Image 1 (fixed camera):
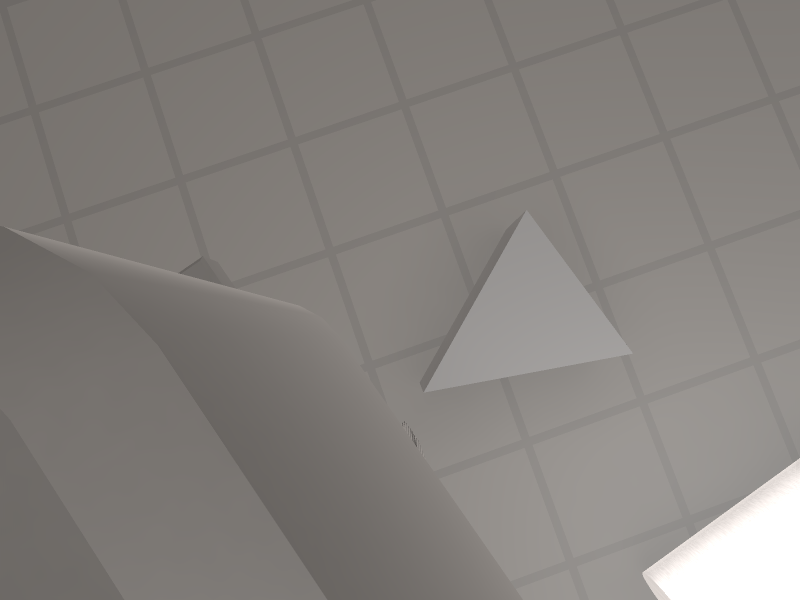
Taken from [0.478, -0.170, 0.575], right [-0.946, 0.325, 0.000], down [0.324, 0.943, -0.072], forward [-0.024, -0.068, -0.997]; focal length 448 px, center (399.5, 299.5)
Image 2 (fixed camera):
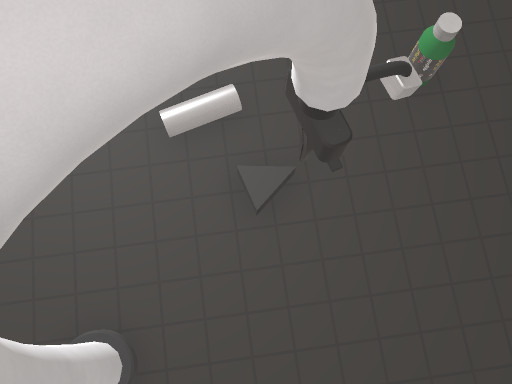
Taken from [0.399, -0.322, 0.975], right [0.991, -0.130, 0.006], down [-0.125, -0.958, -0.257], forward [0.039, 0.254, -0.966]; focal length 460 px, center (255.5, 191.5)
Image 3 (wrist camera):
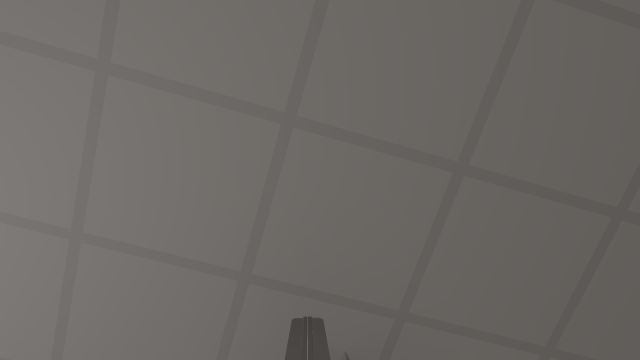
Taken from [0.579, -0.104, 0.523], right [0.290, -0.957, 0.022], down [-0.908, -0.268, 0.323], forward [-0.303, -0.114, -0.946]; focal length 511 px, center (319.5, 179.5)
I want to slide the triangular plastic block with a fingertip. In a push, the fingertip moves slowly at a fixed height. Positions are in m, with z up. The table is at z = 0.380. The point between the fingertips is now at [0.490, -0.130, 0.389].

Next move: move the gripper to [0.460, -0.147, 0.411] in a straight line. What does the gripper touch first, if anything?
The triangular plastic block
